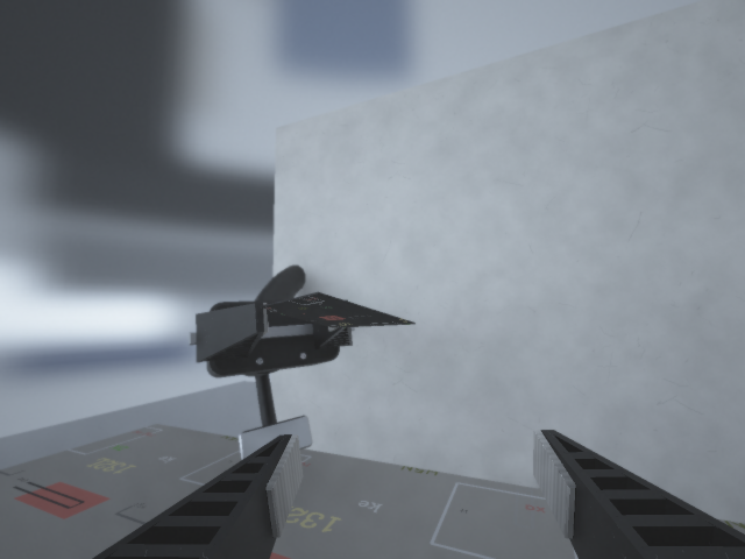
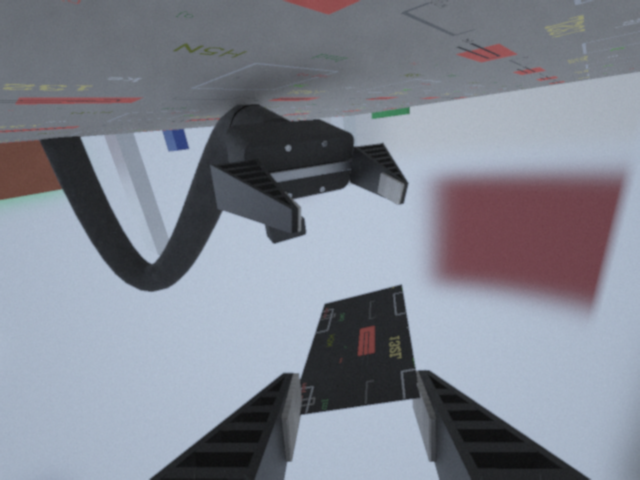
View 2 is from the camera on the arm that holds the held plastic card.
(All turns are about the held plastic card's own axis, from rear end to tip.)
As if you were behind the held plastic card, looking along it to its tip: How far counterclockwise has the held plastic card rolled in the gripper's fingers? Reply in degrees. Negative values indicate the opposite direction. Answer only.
17.0
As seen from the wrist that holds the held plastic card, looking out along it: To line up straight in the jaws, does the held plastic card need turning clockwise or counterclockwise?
Clockwise
